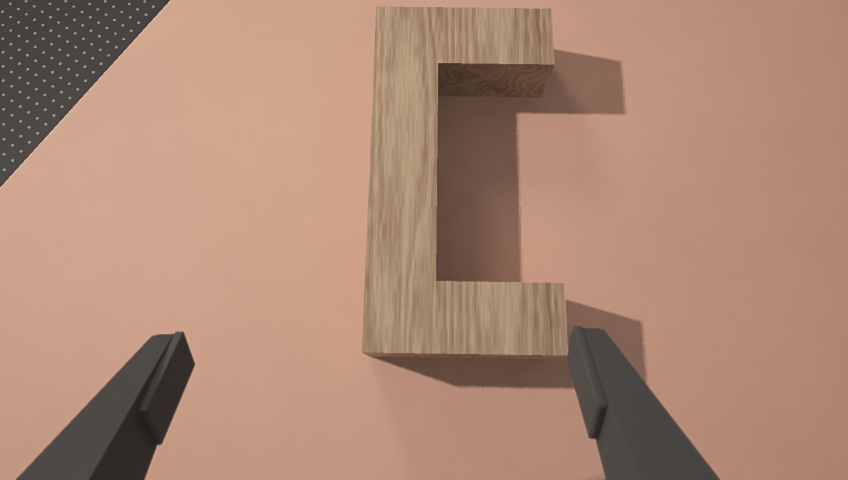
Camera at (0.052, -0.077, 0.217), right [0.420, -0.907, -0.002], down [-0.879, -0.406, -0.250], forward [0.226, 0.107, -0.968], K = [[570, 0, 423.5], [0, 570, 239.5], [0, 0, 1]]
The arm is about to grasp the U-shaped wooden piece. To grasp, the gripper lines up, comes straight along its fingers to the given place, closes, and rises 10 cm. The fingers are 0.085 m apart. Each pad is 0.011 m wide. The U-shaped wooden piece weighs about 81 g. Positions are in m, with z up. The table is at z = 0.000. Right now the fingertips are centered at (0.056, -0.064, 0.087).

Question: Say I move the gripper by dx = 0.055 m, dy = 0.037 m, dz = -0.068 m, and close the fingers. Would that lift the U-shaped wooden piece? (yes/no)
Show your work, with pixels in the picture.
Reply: Open fingertips: (252, 178) and (483, 175)
Their height above the table: 0.019 m
Way in: clear.
The fingers overlap it by 0.016 m from their tips.
Width at the pads: 0.024 m
Once gripped, the pads press on it head-on.
Weight: about 81 g
Center of mass: (440, 178)
The pads can hold that.
Answer: yes

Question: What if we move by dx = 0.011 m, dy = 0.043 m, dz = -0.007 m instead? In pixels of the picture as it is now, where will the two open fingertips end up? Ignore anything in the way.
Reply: (74, 232) and (416, 227)

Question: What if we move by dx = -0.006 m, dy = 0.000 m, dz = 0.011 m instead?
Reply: (152, 372) and (571, 367)

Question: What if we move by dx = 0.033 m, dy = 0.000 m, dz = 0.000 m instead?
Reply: (260, 220) and (618, 216)

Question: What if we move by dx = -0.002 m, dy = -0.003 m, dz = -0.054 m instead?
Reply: (262, 368) and (532, 364)

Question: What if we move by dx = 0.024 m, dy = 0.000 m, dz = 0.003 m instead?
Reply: (240, 248) and (610, 243)

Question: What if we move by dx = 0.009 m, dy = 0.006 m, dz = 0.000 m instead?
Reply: (187, 300) and (558, 295)

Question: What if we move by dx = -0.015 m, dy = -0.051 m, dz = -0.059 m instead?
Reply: (385, 475) and (660, 471)

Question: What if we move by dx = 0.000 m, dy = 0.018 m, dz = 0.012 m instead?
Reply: (94, 307) and (504, 301)
